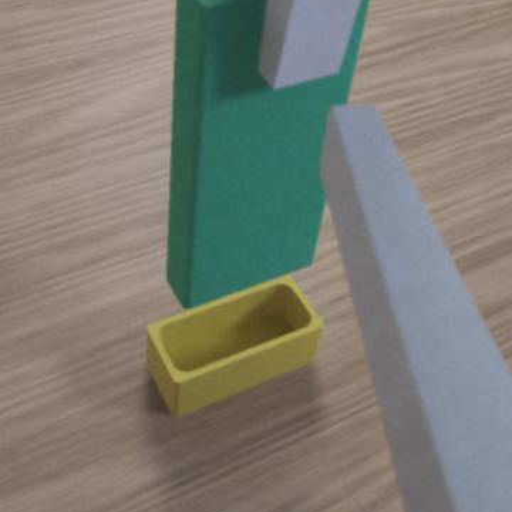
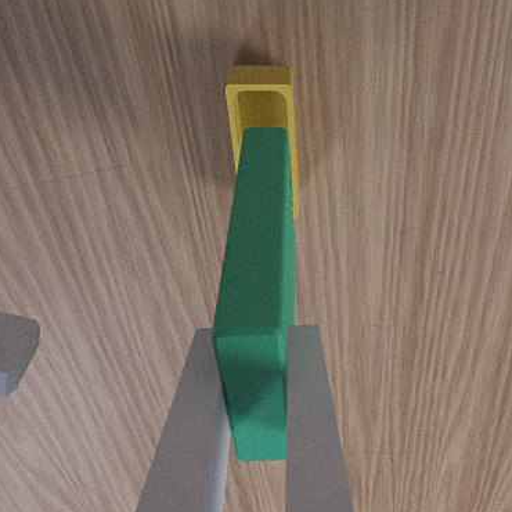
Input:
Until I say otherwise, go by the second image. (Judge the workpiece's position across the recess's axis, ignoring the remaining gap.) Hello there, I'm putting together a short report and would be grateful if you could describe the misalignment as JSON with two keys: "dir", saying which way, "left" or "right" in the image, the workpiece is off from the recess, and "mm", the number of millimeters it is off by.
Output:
{"dir": "right", "mm": 2.4}
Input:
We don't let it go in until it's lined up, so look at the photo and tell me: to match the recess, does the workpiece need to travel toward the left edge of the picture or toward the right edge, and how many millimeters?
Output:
Toward the left edge, 2.4 mm
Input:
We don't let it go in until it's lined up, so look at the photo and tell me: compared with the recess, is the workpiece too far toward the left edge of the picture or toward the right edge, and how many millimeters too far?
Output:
Toward the right edge, 2.4 mm
